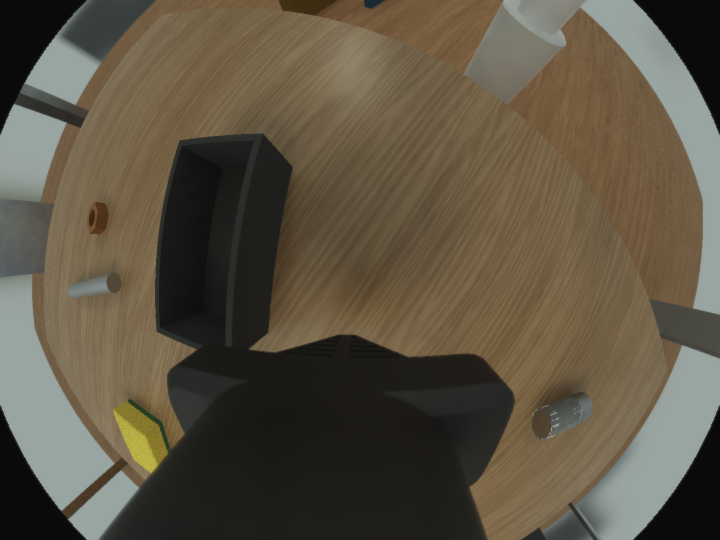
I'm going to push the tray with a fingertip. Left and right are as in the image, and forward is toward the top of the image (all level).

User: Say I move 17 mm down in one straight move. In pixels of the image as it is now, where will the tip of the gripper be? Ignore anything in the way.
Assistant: [349, 335]

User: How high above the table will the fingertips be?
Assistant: 17 mm

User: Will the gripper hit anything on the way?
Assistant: No.

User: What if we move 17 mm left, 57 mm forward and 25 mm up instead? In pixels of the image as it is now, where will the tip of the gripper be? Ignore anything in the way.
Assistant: [298, 231]

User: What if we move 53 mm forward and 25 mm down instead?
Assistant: [350, 246]
